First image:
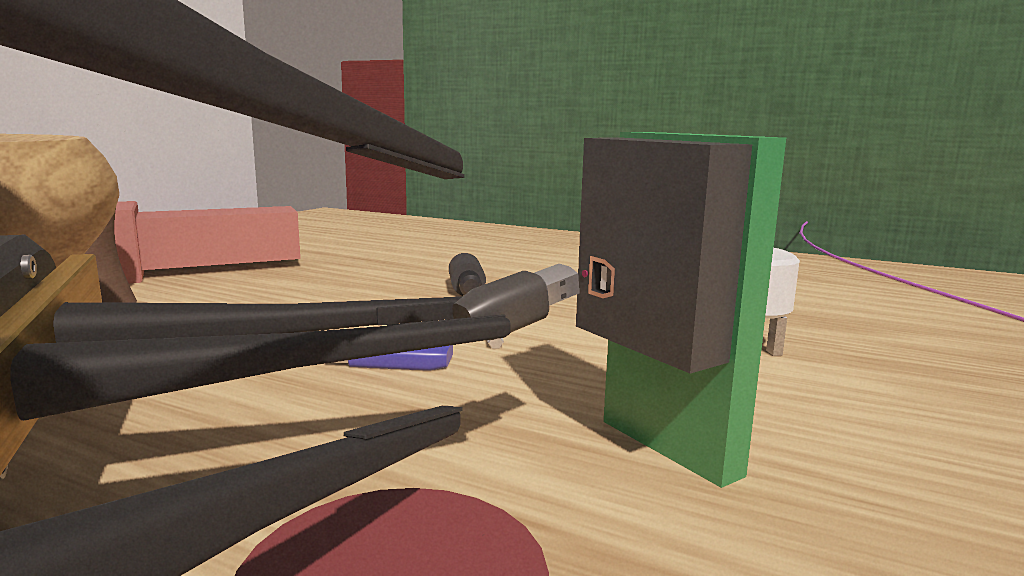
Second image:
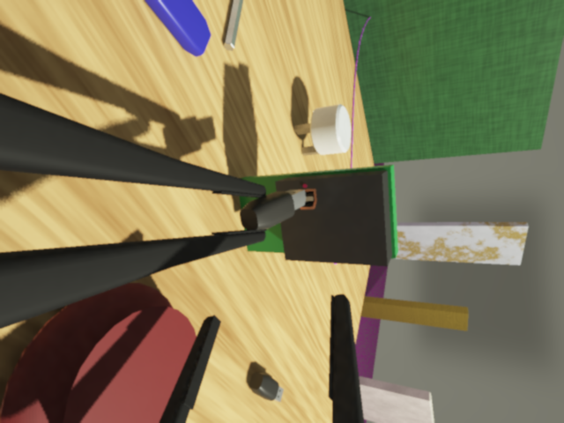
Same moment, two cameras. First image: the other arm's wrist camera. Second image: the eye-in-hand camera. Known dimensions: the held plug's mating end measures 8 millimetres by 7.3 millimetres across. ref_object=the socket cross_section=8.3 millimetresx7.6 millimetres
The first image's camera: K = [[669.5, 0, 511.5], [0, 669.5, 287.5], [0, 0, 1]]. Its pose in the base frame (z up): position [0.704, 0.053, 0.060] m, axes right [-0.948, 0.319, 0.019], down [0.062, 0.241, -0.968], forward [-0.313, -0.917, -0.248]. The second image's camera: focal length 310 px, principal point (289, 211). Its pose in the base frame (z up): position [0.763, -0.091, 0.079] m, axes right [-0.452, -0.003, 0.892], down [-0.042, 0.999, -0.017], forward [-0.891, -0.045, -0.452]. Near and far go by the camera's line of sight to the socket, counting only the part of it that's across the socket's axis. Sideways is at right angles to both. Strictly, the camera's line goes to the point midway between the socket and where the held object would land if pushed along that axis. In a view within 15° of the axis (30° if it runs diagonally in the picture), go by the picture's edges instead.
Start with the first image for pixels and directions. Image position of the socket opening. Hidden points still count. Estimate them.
(601, 278)

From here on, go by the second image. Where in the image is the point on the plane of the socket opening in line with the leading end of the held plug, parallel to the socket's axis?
(306, 194)

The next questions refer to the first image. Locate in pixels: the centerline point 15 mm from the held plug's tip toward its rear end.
(525, 297)

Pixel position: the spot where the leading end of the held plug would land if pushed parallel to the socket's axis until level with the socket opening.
(595, 276)

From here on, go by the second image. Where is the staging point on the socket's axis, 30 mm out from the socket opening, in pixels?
(277, 213)

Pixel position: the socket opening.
(306, 199)

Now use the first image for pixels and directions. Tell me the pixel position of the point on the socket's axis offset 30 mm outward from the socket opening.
(508, 292)

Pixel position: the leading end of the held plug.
(570, 280)

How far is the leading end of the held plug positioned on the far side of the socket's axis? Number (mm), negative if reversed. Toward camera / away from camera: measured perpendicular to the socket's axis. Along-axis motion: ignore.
2.5

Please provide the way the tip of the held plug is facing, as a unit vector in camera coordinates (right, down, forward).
[0.79, -0.30, 0.54]

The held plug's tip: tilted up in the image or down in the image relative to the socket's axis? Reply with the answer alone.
up

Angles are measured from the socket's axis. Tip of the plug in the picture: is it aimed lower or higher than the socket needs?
higher

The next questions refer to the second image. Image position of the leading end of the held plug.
(298, 197)

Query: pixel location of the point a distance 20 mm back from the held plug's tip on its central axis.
(272, 209)

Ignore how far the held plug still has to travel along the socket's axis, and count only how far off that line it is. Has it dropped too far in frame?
No

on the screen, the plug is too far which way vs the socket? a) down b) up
b

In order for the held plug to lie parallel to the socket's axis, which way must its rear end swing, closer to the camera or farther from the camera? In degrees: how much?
10° closer

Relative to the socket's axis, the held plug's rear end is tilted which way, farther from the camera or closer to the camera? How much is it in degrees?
10° farther
